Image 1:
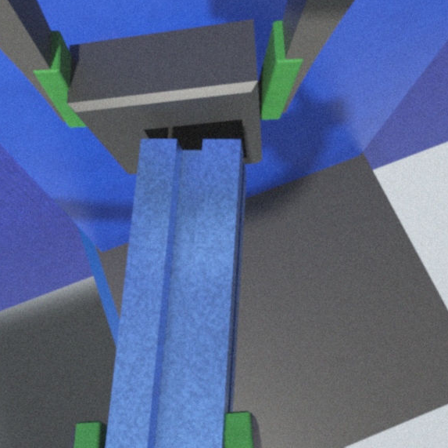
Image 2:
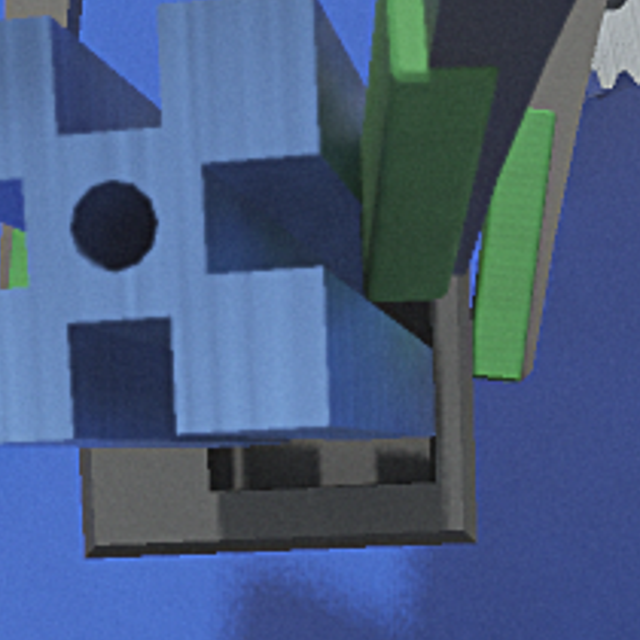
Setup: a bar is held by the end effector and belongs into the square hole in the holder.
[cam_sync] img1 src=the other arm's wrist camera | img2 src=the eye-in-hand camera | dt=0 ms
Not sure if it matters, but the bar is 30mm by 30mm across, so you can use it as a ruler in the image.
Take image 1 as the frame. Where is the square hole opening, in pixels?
[199, 144]
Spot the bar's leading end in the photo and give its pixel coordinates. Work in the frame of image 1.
[197, 158]
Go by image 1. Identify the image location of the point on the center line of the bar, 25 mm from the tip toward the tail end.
[191, 233]
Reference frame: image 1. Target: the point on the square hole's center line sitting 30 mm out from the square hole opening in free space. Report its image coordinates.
[202, 230]
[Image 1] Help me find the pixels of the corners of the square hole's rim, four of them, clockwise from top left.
[143, 129], [242, 119], [247, 157], [165, 165]
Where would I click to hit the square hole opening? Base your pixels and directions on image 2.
[317, 372]
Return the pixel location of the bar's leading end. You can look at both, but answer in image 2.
[316, 326]
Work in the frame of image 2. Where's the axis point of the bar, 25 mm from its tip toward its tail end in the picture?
[288, 312]
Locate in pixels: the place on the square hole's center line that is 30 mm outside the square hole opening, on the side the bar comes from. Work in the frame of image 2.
[313, 361]
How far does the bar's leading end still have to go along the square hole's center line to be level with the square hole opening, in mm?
7.2 mm
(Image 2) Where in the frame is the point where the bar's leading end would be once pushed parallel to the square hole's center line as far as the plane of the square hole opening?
[317, 330]
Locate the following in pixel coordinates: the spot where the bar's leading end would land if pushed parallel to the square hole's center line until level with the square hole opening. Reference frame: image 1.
[197, 137]
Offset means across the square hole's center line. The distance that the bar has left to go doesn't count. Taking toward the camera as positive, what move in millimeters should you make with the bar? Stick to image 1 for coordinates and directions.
-5.6 mm
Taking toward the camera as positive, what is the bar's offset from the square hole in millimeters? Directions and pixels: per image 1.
5.6 mm
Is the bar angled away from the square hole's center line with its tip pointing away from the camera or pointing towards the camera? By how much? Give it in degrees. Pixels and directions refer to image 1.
0.8 degrees towards
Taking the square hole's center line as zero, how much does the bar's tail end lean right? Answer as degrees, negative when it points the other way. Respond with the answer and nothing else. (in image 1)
-6.4
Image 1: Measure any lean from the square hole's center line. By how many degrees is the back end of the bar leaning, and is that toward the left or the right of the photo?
6.4°, toward the left.
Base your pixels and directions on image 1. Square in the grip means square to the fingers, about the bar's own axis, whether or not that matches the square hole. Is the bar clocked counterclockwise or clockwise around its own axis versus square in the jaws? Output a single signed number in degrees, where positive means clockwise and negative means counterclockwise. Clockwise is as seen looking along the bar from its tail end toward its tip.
-0.2
